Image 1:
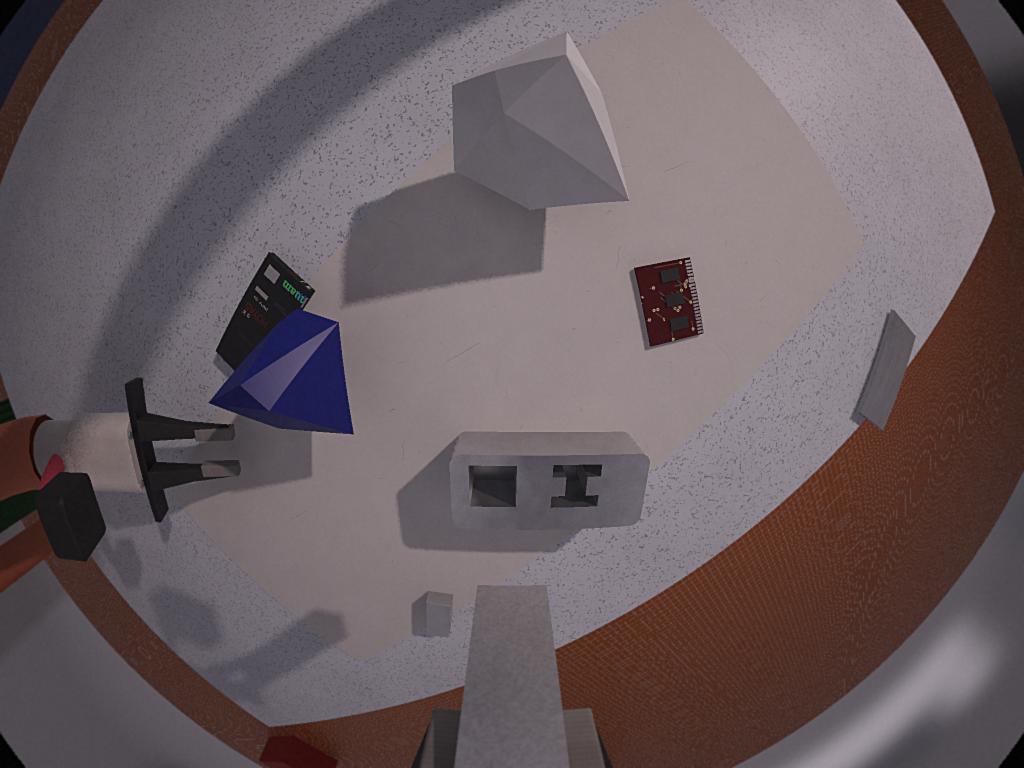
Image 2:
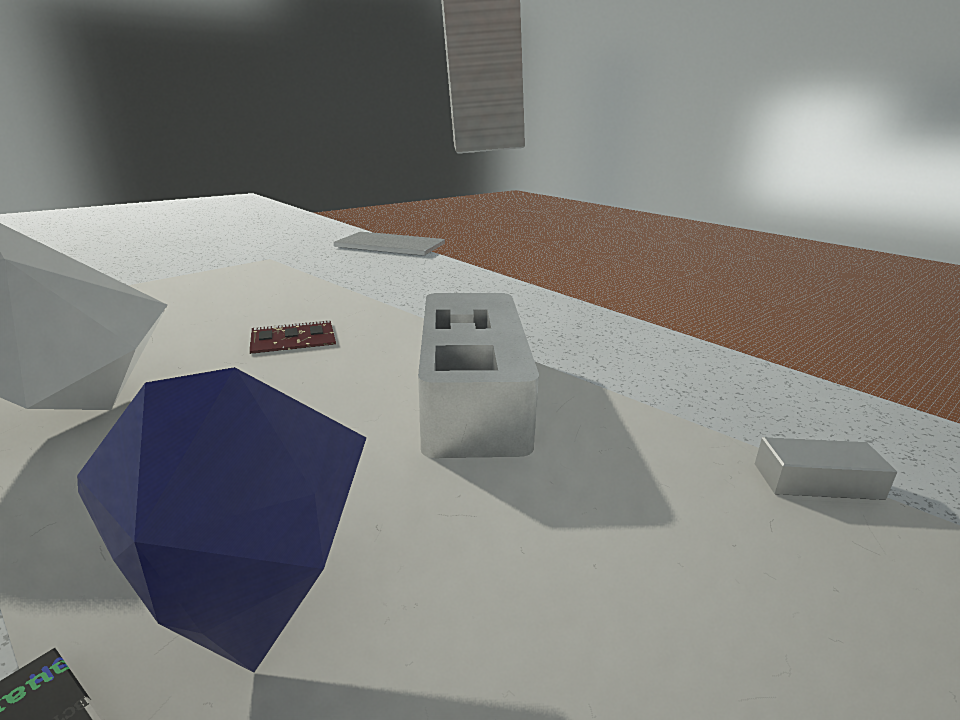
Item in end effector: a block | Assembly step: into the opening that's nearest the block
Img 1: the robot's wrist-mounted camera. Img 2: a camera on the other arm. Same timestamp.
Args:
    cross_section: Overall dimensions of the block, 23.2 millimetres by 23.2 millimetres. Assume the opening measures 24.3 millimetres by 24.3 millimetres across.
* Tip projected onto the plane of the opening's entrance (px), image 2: (483, 348)
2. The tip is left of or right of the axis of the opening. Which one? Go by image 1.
Right
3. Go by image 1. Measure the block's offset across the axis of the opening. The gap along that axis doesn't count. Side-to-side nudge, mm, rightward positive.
-8.5 mm
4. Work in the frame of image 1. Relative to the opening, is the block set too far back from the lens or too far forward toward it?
Too far back from the lens, 7.7 mm.
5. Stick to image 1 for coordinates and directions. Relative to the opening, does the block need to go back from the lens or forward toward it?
Forward toward the lens, 7.7 mm.
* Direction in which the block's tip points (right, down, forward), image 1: [0.00, -0.14, 0.99]
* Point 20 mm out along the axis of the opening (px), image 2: (465, 310)
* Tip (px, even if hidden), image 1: (512, 609)
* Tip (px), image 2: (487, 147)
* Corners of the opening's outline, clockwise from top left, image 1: (468, 465), (516, 466), (515, 507), (469, 506)
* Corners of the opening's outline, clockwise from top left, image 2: (435, 345), (493, 344), (498, 370), (434, 370)
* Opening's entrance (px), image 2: (465, 357)
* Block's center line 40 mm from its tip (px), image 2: (479, 15)
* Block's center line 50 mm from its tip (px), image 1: (512, 727)
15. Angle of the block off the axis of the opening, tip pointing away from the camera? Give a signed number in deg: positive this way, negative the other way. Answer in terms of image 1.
5
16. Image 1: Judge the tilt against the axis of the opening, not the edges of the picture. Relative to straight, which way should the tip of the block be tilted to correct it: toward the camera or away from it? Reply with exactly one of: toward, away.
toward
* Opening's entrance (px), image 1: (492, 487)
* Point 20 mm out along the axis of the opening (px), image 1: (491, 507)
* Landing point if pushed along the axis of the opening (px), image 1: (508, 500)
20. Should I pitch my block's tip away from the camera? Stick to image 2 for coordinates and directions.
No.
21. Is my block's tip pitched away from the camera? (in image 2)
Yes.
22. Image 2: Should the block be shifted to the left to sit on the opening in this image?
Yes
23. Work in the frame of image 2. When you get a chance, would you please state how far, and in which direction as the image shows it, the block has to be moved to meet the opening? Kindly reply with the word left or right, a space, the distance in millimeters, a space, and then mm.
left 7.3 mm
